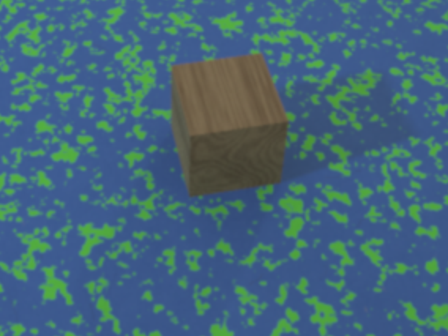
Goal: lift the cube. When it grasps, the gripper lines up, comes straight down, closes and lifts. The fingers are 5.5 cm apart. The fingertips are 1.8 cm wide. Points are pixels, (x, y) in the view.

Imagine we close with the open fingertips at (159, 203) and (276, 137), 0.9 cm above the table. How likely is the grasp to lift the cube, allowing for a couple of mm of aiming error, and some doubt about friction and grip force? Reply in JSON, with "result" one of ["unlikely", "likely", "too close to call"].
{"result": "too close to call"}
